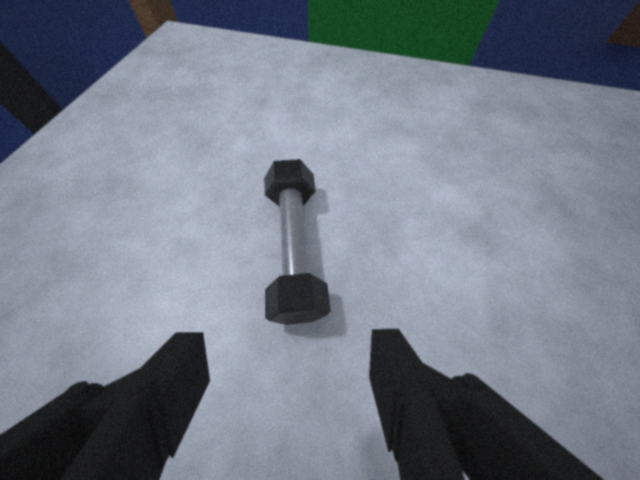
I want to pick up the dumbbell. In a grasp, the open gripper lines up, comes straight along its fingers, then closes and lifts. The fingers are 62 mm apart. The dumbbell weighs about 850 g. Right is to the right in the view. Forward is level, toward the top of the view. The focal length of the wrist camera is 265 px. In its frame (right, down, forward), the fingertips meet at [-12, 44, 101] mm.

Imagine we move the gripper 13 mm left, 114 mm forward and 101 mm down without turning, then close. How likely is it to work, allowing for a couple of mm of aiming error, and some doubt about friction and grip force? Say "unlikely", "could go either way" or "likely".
unlikely
